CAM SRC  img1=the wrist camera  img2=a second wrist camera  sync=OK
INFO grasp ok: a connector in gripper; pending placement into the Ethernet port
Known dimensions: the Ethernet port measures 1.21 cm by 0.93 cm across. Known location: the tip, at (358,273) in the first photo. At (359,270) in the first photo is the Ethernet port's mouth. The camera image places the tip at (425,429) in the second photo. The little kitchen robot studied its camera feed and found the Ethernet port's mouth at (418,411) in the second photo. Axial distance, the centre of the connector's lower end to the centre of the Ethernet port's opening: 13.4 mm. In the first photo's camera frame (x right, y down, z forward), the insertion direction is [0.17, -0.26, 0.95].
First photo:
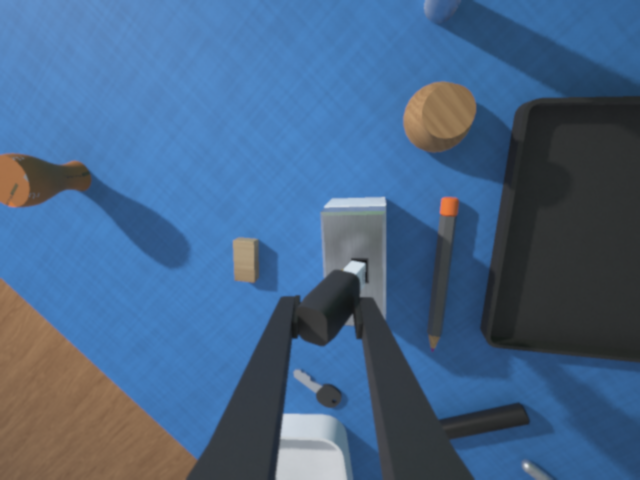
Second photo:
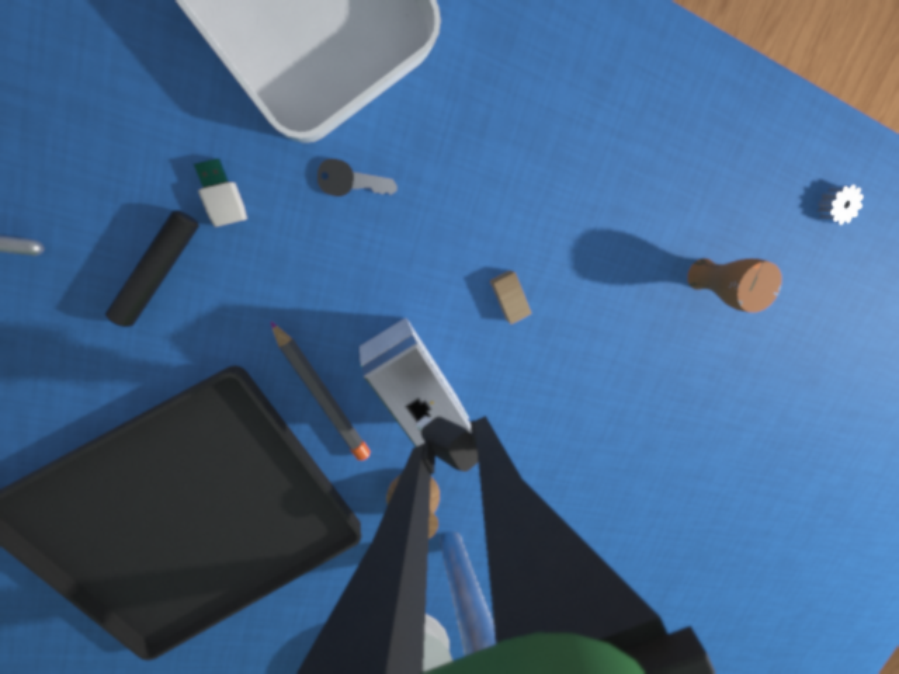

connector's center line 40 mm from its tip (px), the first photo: (317,320)
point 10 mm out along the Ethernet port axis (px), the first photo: (358,278)
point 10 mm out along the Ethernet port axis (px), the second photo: (421,420)
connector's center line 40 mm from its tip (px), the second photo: (461,449)
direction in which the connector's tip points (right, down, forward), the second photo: [-0.43, -0.03, 0.90]
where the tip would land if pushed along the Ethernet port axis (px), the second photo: (421,416)
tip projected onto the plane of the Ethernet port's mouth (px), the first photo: (360,263)
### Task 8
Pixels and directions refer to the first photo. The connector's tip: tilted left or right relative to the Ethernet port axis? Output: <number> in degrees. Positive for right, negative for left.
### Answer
18
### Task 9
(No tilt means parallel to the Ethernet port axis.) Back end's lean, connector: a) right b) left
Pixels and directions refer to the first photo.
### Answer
b
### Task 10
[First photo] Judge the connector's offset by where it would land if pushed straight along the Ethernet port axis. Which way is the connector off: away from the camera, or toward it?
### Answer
toward
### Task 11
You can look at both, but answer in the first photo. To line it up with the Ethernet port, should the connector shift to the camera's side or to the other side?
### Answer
the other side
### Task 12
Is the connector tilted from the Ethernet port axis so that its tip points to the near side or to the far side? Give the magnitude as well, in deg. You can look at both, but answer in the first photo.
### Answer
near side, 10 degrees
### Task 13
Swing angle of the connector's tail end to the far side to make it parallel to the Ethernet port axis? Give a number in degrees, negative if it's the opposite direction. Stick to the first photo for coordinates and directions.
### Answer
-10
